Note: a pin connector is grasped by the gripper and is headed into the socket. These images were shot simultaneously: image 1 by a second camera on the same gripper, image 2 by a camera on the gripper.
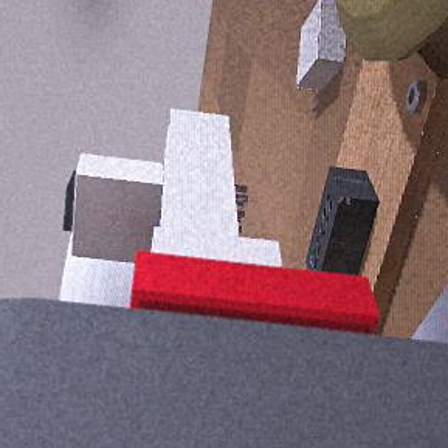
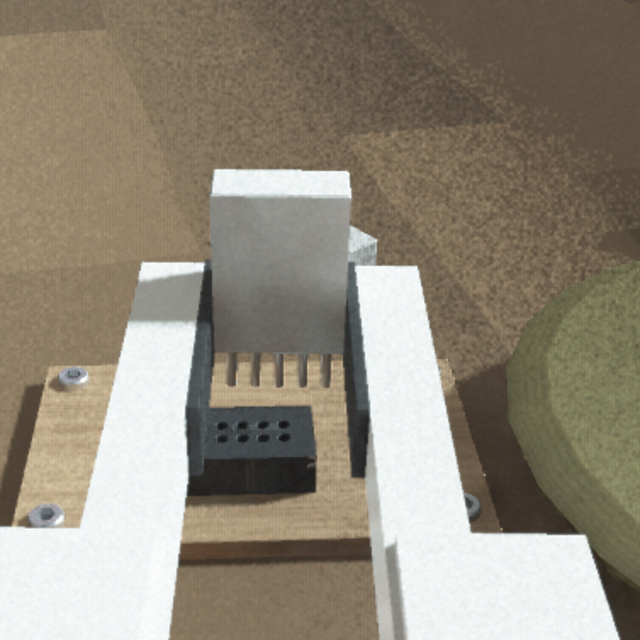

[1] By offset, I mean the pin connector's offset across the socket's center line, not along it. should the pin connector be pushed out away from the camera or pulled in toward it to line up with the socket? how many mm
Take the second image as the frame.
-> pushed out away from the camera, 10.9 mm

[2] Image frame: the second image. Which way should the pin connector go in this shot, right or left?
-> It should go left.

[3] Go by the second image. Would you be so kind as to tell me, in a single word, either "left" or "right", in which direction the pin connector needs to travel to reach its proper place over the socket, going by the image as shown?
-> left

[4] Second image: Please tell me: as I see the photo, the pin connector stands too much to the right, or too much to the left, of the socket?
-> Too much to the right

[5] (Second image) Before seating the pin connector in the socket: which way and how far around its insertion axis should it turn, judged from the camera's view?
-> counterclockwise 3°
